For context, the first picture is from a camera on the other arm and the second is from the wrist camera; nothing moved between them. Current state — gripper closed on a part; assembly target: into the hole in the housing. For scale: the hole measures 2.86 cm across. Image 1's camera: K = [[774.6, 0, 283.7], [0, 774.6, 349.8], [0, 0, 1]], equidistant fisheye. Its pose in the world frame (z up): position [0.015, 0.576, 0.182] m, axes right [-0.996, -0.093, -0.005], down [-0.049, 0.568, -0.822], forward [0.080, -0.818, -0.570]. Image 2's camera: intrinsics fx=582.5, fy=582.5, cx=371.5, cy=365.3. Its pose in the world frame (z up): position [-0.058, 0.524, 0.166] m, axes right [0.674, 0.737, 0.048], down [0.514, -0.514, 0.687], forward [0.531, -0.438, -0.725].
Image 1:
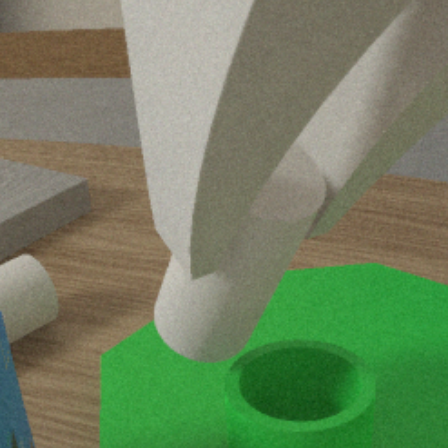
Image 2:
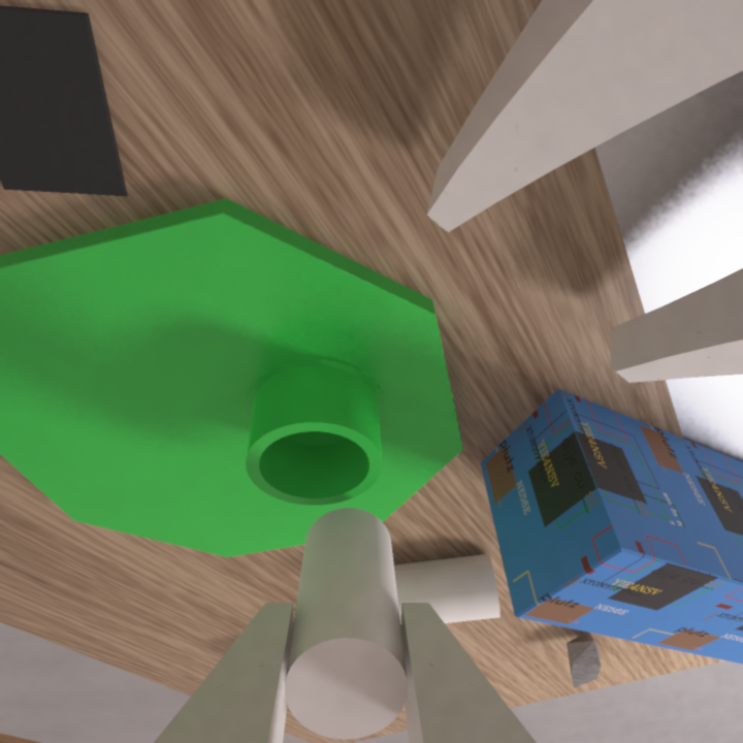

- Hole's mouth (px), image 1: (300, 381)
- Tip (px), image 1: (202, 319)
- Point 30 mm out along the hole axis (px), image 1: (301, 268)
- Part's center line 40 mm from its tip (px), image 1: (251, 210)
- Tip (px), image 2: (348, 546)
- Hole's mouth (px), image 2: (314, 467)
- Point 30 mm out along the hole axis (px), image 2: (311, 576)
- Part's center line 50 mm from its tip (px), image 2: (346, 687)
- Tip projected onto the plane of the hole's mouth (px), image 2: (347, 520)
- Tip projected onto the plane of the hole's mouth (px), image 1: (204, 348)
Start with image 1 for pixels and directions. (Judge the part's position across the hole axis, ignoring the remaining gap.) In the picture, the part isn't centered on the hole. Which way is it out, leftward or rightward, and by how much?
Leftward, 22.5 mm
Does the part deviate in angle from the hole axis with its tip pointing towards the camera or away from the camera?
Away
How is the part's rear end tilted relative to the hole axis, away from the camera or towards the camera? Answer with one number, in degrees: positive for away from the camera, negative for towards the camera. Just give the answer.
-23
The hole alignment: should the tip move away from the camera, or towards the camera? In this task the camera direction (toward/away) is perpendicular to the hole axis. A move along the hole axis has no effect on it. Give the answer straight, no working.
Towards
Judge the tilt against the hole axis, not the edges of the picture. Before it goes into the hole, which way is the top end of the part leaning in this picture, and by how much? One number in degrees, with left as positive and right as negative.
-18°
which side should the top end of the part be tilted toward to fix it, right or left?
left
